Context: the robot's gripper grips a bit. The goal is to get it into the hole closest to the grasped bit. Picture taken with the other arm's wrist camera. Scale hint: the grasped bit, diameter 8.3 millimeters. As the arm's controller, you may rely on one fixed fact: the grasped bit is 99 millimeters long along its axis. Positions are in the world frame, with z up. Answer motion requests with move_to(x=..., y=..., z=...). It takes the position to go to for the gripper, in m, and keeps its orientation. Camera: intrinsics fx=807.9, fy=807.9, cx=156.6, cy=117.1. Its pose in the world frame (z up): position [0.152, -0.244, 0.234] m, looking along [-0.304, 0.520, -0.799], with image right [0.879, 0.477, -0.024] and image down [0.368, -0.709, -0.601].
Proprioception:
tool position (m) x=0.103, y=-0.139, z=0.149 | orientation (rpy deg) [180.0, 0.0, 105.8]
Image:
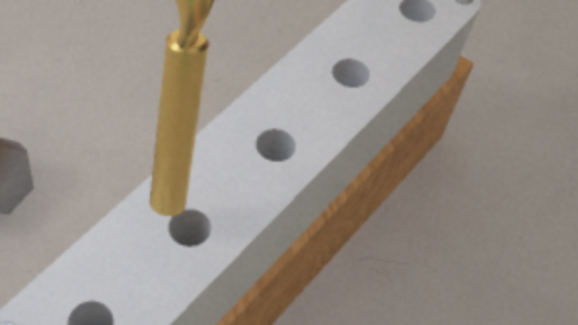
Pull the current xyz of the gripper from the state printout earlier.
x=0.103, y=-0.139, z=0.149
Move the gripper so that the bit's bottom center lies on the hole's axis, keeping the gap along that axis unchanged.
move_to(x=0.108, y=-0.137, z=0.149)
